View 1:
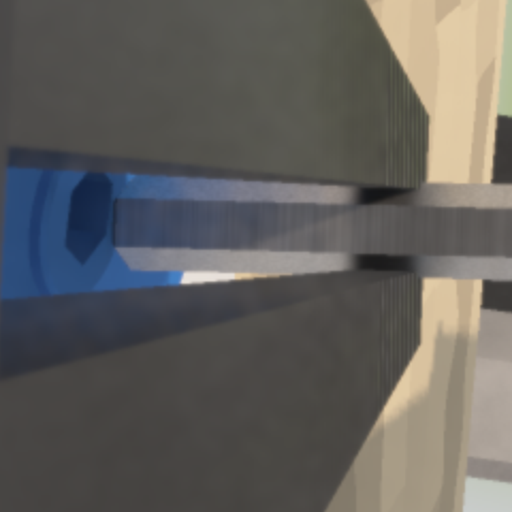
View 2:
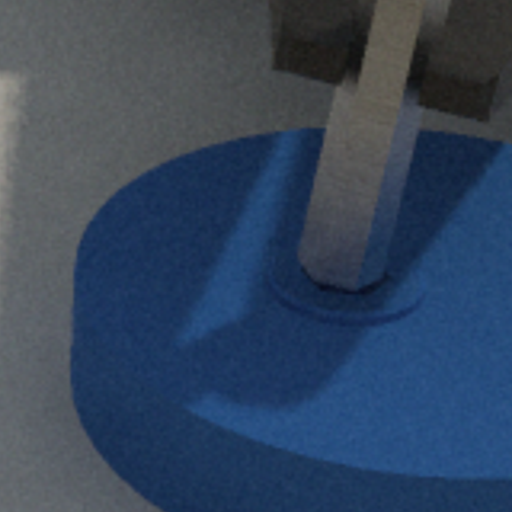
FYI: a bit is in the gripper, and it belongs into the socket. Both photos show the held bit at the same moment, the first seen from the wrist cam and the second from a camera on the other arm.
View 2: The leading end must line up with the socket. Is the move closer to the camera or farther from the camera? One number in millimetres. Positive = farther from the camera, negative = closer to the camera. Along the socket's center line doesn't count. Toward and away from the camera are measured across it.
3
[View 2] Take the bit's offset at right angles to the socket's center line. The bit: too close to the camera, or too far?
Too close
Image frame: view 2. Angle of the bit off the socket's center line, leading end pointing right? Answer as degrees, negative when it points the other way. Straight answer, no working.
-7.0
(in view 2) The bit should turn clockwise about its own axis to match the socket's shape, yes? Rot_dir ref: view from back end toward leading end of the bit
No
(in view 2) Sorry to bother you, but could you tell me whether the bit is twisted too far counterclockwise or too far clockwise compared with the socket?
Clockwise
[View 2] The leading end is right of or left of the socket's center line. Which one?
Left
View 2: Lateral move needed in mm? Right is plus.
1 mm
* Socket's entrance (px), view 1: (89, 213)
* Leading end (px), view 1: (127, 222)
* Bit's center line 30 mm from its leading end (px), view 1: (480, 231)
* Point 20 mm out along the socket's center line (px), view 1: (327, 249)
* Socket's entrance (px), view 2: (346, 273)
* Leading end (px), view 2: (338, 271)
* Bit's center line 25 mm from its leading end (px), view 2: (395, 31)
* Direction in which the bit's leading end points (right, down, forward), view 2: [-0.18, 0.89, 0.42]
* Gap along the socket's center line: 2 mm
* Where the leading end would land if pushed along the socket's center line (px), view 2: (336, 289)
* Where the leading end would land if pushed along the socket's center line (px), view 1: (105, 218)
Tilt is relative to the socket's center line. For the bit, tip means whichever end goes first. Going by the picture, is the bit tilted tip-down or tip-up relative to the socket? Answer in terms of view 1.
tip-down
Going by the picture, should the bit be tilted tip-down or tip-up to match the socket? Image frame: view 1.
tip-up
